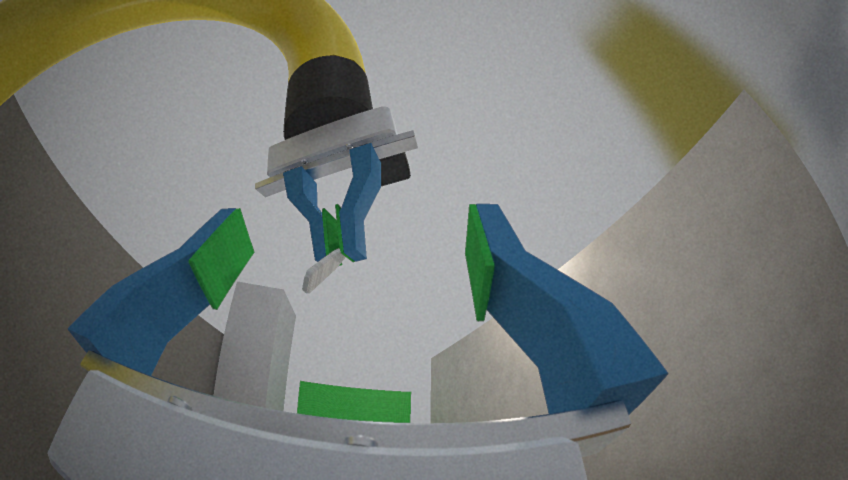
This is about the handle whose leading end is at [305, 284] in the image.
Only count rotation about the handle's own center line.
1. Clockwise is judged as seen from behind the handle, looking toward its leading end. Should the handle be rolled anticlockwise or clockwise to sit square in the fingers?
Clockwise
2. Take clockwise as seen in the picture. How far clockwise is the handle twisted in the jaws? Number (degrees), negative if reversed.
32
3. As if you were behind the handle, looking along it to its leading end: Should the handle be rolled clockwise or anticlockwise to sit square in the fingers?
Clockwise
